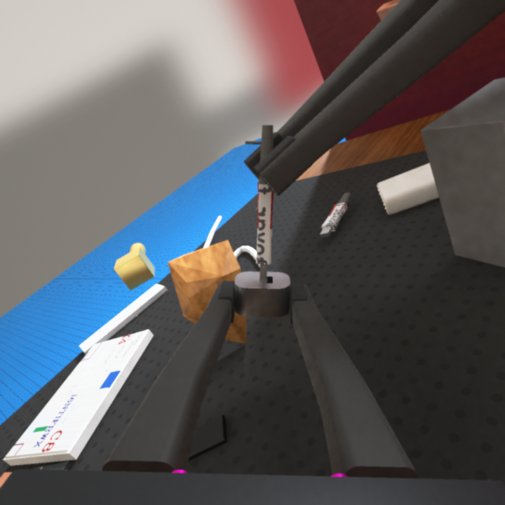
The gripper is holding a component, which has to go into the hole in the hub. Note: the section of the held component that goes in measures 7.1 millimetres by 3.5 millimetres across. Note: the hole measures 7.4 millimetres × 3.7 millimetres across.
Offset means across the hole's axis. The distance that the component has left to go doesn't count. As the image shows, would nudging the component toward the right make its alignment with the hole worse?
No
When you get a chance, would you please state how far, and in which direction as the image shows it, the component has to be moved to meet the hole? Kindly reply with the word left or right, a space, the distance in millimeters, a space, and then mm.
right 3 mm
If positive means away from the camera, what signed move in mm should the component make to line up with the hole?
+4 mm
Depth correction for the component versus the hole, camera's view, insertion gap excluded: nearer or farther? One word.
farther
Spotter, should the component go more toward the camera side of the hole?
No
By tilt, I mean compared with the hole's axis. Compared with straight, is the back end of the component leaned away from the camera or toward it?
Away from the camera
